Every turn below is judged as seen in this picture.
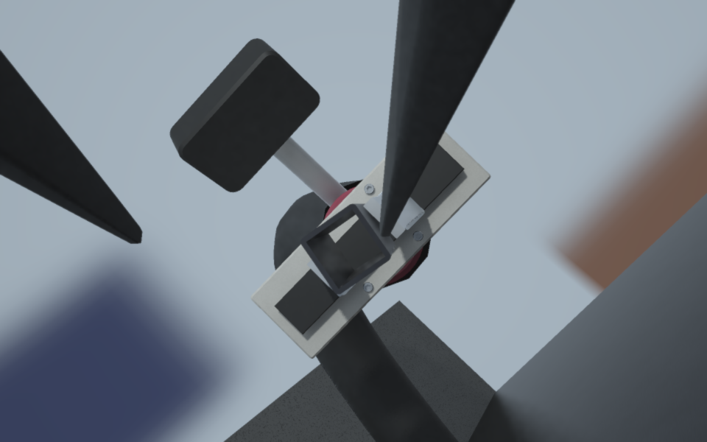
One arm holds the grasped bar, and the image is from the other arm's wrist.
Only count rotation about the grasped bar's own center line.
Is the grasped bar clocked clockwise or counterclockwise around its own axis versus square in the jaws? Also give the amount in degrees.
Clockwise, 11°
